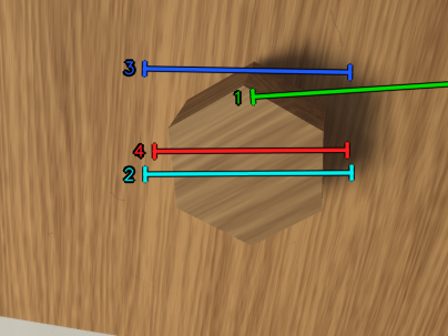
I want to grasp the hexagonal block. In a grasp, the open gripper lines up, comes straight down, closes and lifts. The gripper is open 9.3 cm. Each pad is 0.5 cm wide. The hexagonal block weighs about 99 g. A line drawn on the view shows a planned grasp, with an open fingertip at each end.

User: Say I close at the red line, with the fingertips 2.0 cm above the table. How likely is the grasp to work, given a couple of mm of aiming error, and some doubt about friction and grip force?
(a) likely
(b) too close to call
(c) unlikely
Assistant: a
